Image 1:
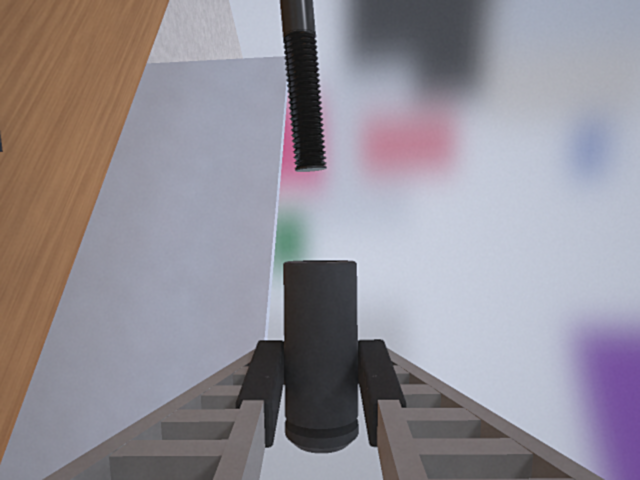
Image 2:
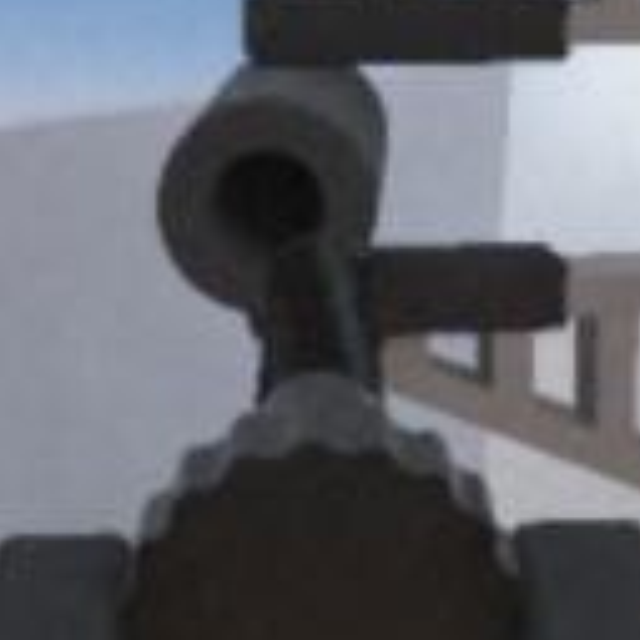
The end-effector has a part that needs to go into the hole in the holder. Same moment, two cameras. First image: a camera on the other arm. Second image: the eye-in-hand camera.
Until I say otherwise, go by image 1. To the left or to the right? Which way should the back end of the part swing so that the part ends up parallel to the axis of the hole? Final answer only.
Right
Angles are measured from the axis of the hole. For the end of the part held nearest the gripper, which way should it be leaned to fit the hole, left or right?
right
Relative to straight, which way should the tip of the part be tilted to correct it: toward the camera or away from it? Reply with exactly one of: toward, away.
toward
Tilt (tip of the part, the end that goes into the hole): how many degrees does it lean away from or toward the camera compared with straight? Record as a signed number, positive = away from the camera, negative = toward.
3°
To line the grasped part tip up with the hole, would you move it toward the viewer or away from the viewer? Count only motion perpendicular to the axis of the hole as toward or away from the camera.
Away
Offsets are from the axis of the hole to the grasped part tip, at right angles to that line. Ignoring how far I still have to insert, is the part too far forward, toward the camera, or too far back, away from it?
It's too far forward.
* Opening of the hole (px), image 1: x=320, y=261
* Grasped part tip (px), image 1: x=311, y=170
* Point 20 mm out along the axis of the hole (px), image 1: x=318, y=153
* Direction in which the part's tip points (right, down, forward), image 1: [0.09, 0.99, 0.05]
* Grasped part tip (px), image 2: x=319, y=286
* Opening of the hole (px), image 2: x=266, y=207
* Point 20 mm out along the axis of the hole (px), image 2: x=237, y=274
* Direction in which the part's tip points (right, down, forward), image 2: [-0.04, -0.18, 0.98]
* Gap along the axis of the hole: 16.4 mm
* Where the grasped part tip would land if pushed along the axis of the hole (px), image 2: x=332, y=230
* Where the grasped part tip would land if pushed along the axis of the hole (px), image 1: x=311, y=262
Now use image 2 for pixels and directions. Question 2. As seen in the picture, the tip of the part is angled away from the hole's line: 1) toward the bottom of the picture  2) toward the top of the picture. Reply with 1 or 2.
2
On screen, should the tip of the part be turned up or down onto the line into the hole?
down
